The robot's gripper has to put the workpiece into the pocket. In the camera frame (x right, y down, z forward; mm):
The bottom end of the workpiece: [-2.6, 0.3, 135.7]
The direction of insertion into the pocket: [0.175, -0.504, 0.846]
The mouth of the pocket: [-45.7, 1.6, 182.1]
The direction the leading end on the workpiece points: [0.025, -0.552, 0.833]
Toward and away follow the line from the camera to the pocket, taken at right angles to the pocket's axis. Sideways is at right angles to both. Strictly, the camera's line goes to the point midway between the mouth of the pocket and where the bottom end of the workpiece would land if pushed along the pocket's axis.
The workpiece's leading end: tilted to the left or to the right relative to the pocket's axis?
Left

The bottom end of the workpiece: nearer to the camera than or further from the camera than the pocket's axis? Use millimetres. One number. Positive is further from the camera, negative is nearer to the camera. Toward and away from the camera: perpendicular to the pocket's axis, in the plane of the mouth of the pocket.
-46.2

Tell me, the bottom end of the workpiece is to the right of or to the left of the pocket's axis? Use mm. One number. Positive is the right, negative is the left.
30.1
